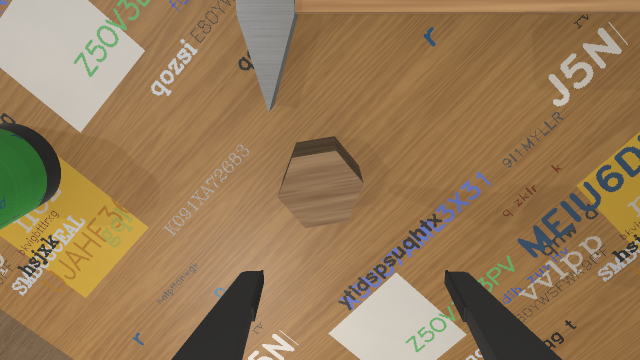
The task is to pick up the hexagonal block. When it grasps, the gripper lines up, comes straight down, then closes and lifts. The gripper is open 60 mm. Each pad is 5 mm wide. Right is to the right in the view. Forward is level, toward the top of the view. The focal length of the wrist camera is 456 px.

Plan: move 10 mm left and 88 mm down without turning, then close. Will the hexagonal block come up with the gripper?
No

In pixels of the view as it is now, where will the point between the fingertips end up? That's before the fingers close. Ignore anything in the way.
(324, 191)

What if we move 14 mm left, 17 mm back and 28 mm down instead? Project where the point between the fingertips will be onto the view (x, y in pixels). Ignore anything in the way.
(314, 279)

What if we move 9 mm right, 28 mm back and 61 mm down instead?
(364, 265)
